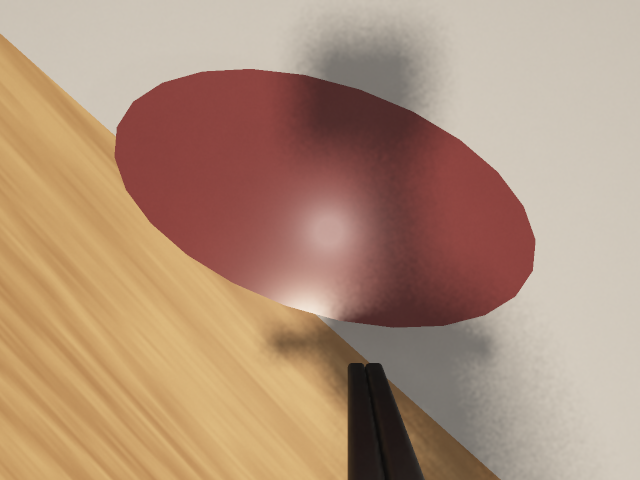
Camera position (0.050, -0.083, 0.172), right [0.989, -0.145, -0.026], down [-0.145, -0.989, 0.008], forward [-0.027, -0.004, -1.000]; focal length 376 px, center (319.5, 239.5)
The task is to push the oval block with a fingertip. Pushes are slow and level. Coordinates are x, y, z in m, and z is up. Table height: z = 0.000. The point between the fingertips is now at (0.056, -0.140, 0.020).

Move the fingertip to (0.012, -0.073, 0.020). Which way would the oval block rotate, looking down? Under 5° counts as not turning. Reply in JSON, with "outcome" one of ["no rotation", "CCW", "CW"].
{"outcome": "CW"}

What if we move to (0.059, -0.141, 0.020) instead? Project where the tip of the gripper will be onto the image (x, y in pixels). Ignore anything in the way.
(373, 376)

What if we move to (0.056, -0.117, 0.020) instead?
(356, 318)

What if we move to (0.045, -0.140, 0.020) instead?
(339, 379)

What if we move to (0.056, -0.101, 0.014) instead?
(349, 278)
